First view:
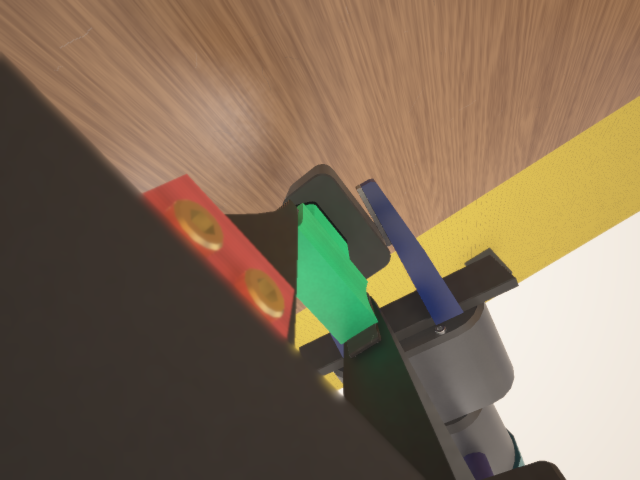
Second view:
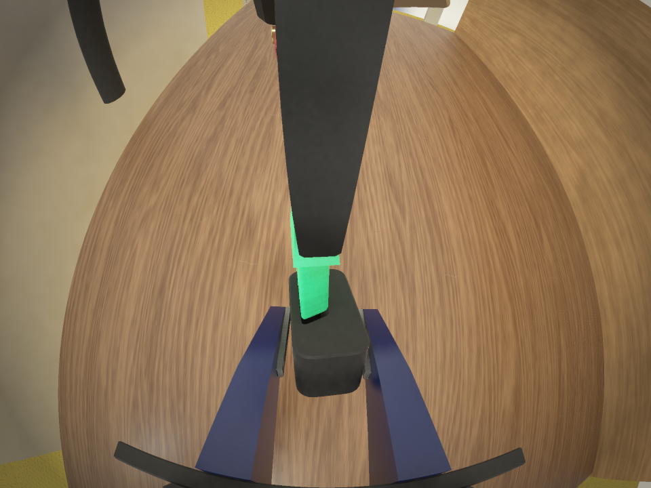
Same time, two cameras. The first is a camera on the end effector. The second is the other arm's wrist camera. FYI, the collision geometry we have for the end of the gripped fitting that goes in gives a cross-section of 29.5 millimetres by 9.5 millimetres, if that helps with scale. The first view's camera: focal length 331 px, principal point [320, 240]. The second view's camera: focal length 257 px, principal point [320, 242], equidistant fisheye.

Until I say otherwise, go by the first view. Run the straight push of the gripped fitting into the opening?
Yes. It's lined up and straight, so push it straight in.
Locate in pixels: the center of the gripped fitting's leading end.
[322, 231]
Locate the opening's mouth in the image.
[322, 229]
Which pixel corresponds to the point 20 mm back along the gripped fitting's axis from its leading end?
[321, 251]
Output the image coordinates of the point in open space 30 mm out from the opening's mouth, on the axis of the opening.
[322, 261]
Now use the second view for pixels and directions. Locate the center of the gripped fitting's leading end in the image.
[311, 292]
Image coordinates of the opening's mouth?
[312, 295]
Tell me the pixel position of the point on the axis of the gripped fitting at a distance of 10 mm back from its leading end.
[311, 270]
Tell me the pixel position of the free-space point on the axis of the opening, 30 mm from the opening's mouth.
[312, 221]
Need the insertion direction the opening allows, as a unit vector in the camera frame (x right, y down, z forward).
[-0.02, 0.89, 0.45]
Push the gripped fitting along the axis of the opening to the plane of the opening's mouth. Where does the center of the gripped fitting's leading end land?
[311, 295]
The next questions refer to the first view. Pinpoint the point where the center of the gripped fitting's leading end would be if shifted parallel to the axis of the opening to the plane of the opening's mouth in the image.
[322, 229]
